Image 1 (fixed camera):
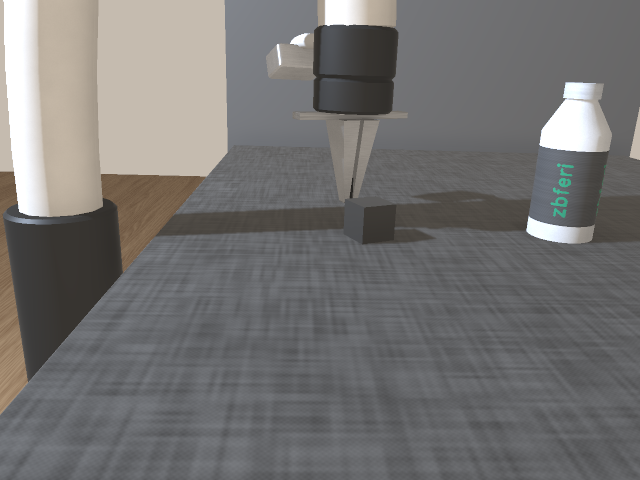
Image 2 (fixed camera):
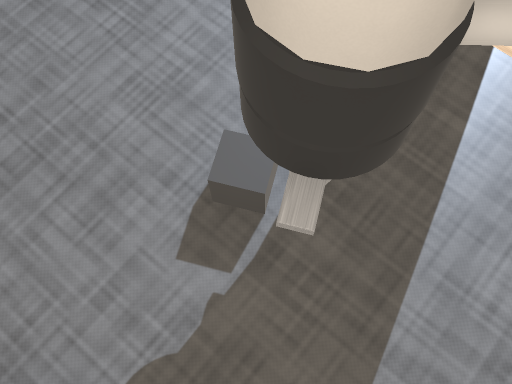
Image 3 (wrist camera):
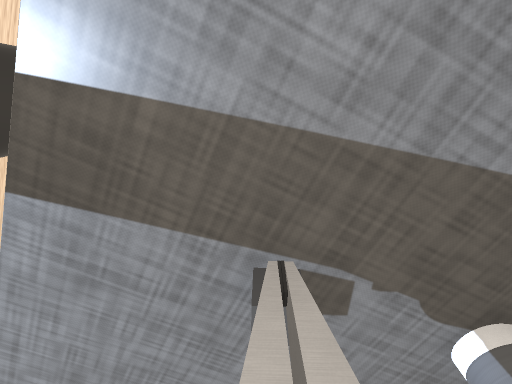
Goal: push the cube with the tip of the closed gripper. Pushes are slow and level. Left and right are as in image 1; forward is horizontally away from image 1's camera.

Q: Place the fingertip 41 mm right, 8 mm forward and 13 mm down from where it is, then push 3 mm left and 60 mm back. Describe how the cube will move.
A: It slides, and turns clockwise by about 25° (seen from above).
